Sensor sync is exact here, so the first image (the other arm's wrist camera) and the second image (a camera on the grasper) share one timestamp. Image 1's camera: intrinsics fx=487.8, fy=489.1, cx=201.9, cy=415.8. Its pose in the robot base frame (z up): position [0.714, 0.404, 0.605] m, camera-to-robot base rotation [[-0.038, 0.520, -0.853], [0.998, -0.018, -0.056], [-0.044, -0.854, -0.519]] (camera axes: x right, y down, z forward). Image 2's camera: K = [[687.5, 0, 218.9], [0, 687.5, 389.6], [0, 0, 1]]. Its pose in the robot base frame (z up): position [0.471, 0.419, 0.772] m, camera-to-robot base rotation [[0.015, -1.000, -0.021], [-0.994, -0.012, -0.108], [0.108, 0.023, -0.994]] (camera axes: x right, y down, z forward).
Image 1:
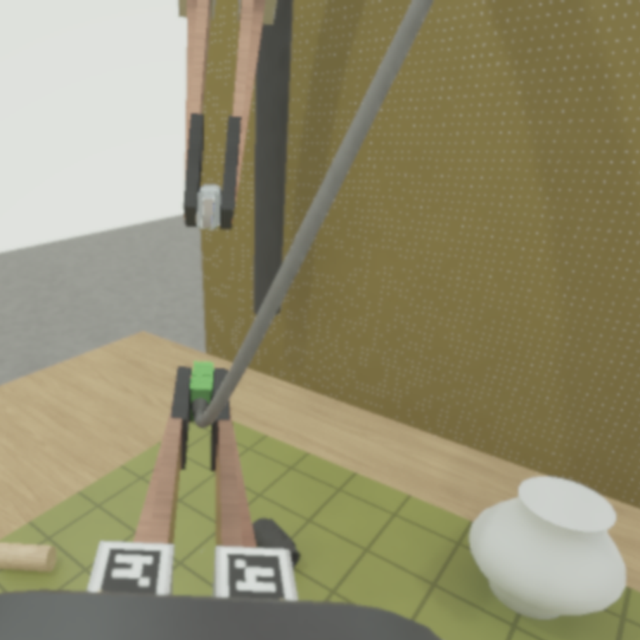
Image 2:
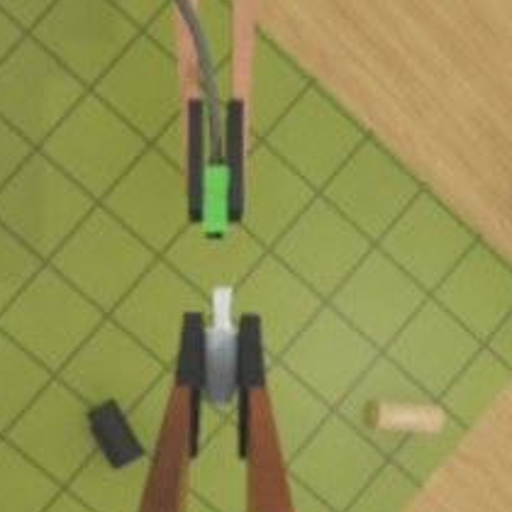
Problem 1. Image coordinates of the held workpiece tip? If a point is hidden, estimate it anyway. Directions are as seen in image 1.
[207, 213]
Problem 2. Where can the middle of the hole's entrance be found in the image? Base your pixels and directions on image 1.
[203, 378]
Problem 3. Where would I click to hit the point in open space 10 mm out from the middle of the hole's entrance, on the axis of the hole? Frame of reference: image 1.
[204, 368]
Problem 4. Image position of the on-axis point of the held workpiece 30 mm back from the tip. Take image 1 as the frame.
[210, 203]
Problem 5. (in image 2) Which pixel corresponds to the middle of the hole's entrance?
[214, 235]
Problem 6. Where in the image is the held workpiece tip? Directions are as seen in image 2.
[222, 290]
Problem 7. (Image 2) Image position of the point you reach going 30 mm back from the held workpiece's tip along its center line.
[219, 392]
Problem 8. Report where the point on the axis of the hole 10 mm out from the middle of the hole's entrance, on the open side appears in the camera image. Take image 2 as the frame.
[213, 261]
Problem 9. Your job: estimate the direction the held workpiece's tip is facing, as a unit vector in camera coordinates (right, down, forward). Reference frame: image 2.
[0.03, -1.00, -0.03]
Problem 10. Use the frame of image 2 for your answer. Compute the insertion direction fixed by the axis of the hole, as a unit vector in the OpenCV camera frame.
[0.03, -1.00, -0.02]
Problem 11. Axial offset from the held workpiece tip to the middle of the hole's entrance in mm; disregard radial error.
29 mm
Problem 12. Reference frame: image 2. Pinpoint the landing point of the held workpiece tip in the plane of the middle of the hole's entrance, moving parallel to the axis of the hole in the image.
[225, 191]
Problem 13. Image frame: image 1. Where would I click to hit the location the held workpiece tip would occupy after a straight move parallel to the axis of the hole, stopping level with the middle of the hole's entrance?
[204, 226]
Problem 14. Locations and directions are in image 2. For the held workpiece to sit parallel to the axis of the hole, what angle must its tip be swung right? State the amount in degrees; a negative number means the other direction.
0
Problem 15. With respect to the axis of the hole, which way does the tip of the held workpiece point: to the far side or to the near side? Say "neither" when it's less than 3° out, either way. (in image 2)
neither
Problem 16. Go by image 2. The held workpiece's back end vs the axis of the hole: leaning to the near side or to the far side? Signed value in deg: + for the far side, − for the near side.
+1
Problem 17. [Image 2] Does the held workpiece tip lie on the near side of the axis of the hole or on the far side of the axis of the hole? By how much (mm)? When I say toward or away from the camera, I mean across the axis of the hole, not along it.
near side, 62 mm
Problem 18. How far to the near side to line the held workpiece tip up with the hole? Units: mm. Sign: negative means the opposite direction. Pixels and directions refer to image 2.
-62
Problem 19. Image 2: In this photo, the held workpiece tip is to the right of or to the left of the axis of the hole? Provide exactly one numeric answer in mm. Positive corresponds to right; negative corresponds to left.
+3
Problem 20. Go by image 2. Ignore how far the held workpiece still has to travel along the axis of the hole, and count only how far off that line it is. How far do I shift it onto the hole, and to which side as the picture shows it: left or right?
3 mm to the left
